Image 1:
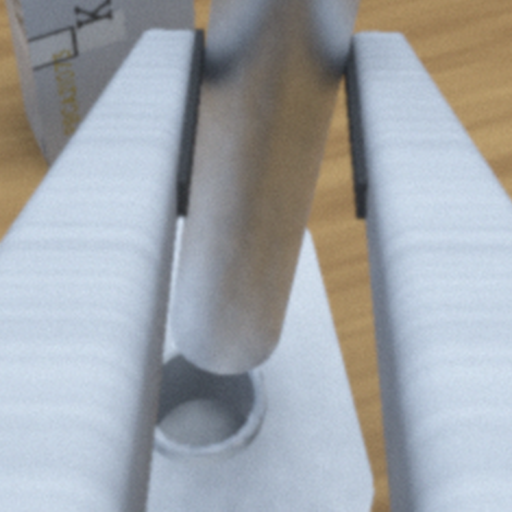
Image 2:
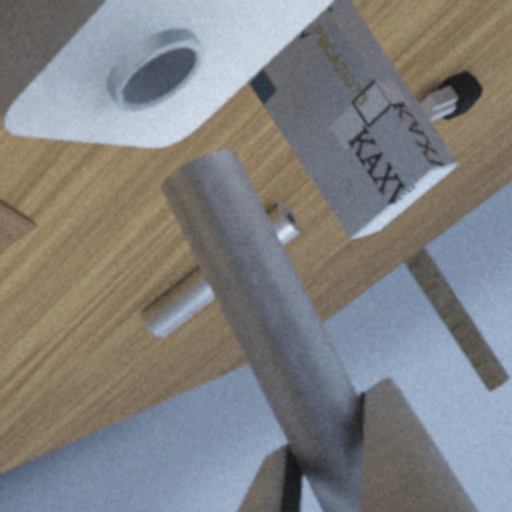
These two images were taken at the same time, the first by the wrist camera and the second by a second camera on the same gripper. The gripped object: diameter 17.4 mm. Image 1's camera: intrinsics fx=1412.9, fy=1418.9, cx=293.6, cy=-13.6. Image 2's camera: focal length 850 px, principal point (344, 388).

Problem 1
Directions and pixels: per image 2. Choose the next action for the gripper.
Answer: Swing the gripped object's rear end 6 degrees right, pivoting on its tip. Move the gripped object 4.0 mm right and 2.2 mm toward the camera. Then guide it straight in.
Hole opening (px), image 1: (201, 394)
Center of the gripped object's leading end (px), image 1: (226, 323)
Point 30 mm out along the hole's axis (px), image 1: (195, 293)
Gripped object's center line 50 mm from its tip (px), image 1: (263, 119)
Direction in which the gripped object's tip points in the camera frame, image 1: [-0.13, 0.69, 0.71]
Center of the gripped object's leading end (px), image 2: (199, 172)
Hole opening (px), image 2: (161, 78)
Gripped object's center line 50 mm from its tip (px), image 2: (307, 388)
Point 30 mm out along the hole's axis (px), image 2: (240, 200)
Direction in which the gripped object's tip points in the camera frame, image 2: [-0.45, -0.89, 0.01]
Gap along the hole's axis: 19.6 mm
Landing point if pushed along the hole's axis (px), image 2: (148, 93)
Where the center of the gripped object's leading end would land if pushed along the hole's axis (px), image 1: (228, 387)

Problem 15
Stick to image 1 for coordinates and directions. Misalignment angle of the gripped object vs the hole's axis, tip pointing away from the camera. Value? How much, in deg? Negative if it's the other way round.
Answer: 1
